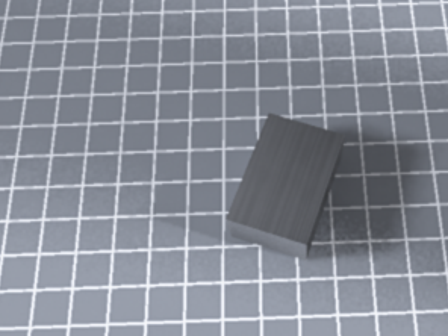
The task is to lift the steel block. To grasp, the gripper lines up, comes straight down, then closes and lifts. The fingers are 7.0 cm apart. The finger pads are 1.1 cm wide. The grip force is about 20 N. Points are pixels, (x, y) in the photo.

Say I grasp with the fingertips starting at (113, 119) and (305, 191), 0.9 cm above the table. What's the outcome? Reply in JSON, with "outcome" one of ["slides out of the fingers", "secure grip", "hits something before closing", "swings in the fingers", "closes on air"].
{"outcome": "hits something before closing"}
